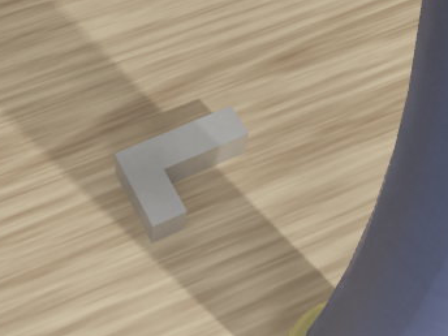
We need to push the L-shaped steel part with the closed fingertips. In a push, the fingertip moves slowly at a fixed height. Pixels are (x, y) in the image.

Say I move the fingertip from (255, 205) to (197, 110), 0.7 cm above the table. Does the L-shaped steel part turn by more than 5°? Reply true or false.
true
